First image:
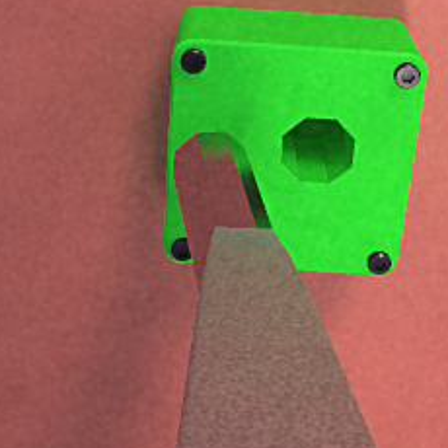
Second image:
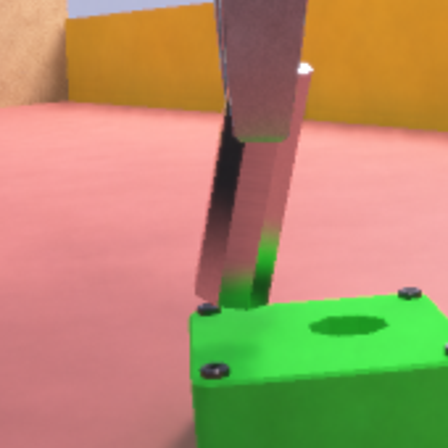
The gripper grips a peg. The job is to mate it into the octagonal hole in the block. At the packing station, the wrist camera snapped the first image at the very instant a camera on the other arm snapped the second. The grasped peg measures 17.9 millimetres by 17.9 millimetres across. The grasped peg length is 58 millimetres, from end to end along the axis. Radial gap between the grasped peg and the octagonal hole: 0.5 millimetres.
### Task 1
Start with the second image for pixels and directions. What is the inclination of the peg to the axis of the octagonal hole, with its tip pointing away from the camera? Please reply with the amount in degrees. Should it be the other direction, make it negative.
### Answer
+8
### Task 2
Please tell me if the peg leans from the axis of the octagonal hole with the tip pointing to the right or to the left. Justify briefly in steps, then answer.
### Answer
Tip at (230, 294)
30 mm back along its center line: (251, 176)
If it were straight, that would be at (222, 171)
The difference has a component of 28.9 px to the right
At about 4.21 px/mm, that's 28.9 / 4.21 = 6.9 mm
Its rear end leans asin(6.9 / 30) = 13° that way, so its tip points to the left
Answer: Left
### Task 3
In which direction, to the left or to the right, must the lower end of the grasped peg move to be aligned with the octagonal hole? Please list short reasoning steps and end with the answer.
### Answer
Tip at (230, 294), octagonal hole at (348, 325)
Gap along the axis ≈ 10.0 mm
Pushed straight in, it lands at (233, 333)
Its miss has a component of 115.1 px to the left
Scale that way ≈ 4.06 px/mm
Offset = 115.1 / 4.06 = 28.3 mm
Answer: Right
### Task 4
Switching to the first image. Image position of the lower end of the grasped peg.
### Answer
(208, 161)
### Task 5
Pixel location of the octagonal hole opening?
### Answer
(317, 151)
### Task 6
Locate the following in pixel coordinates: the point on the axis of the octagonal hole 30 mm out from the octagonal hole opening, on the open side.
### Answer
(328, 212)
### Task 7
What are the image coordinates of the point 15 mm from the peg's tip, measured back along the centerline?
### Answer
(219, 199)
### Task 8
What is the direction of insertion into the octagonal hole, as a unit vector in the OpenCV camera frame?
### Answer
[0.03, -0.34, 0.94]
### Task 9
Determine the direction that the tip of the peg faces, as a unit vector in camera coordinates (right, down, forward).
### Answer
[-0.18, -0.50, 0.85]
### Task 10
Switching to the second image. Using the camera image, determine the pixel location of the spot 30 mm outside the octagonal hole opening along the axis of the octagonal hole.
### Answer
(342, 205)
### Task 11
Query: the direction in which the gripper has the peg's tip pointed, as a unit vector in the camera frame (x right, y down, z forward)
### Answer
[-0.22, 0.93, 0.28]
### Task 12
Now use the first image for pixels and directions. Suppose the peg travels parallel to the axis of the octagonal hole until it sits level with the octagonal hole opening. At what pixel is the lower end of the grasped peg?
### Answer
(209, 143)
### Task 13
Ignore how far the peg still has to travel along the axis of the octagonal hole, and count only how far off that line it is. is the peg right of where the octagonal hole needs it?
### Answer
no
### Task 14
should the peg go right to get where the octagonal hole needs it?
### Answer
yes
